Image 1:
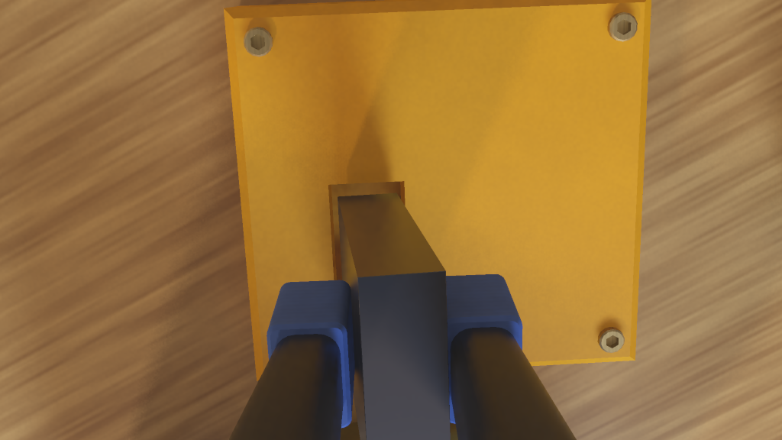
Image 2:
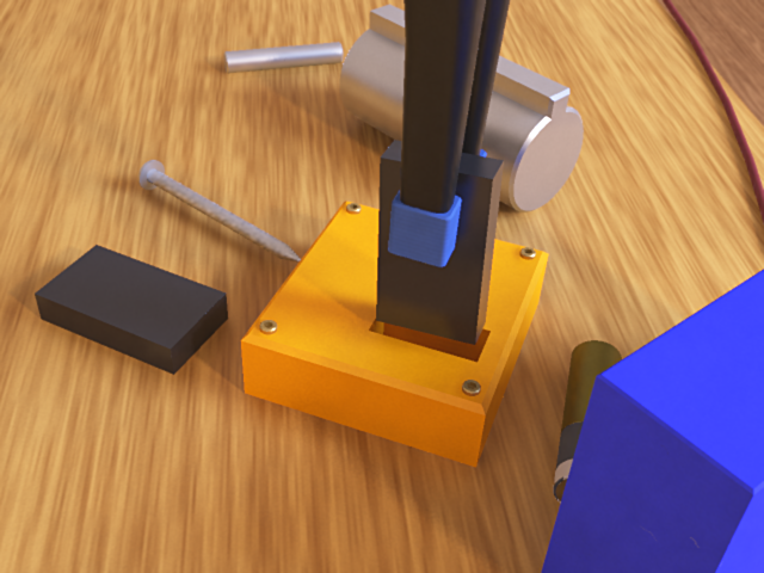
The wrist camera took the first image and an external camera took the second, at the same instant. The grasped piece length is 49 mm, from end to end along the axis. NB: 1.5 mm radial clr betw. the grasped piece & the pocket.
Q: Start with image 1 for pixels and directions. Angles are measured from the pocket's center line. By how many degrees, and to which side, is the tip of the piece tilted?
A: 3.8° to the left

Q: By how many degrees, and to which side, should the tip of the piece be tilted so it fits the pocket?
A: 3.8° to the right

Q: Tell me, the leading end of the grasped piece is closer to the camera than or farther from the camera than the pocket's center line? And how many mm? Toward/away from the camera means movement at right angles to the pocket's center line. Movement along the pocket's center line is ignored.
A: 0.0 mm

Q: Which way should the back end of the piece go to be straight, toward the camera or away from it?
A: Away from the camera, by 2.7°.

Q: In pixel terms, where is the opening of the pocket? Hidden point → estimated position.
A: [370, 266]

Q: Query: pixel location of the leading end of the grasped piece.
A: [370, 272]

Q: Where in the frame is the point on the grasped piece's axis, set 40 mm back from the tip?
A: [397, 358]

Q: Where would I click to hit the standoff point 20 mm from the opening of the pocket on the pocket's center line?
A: [373, 307]

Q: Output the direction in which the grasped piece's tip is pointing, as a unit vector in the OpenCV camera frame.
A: [-0.11, -0.22, 0.97]

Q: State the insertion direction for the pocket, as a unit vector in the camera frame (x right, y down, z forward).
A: [-0.05, -0.27, 0.96]

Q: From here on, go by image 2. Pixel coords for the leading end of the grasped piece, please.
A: [430, 321]

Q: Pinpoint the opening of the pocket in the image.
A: [429, 330]

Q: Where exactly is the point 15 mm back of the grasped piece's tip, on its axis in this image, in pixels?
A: [433, 275]

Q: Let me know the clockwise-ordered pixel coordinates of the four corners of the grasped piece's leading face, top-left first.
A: [389, 300], [485, 323], [475, 345], [375, 320]

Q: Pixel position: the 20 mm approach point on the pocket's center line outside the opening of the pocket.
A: [436, 273]

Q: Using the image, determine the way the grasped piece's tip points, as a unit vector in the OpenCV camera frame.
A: [-0.02, 0.82, 0.58]

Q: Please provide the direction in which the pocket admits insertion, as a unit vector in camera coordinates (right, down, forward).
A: [-0.05, 0.77, 0.64]

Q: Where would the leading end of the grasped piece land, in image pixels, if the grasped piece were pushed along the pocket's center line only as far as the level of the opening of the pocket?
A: [429, 330]

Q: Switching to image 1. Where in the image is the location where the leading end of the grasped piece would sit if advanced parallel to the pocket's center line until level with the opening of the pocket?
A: [370, 266]

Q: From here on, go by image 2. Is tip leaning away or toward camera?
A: toward
